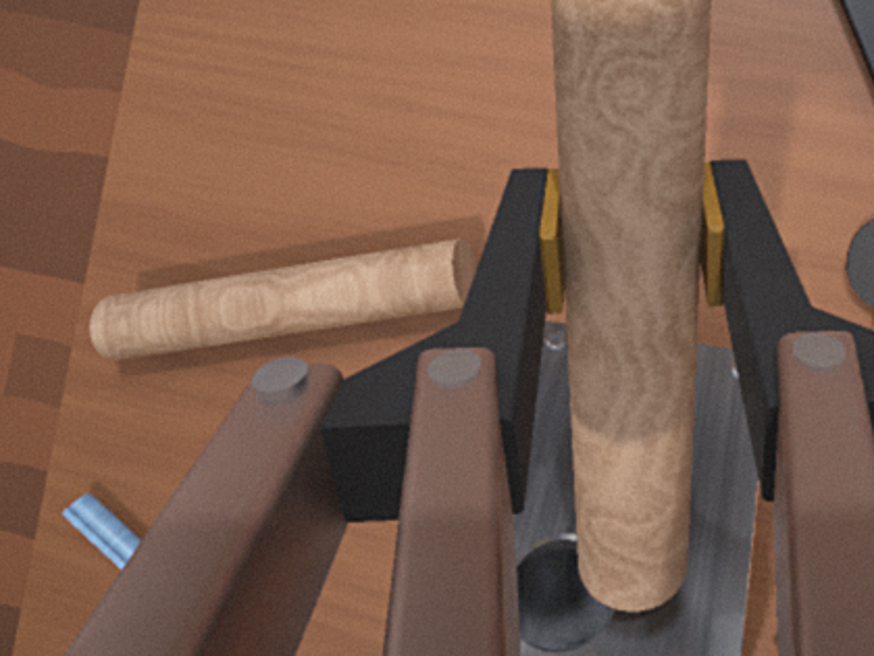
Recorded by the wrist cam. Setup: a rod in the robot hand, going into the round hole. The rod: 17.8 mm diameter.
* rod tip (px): (633, 559)
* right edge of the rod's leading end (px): (686, 553)
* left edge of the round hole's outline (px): (507, 598)
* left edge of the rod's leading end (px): (578, 566)
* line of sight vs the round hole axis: 24°
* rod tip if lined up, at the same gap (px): (556, 562)
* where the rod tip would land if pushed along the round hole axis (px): (634, 587)
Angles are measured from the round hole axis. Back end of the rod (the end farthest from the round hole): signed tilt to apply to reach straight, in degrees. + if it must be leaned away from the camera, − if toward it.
-11°
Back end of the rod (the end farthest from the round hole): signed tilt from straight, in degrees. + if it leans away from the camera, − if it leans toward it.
11°
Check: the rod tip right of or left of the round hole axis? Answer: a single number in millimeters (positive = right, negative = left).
12.4
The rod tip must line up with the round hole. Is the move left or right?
left
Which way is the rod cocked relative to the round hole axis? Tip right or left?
left
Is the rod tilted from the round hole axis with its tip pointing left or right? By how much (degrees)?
left, 2°
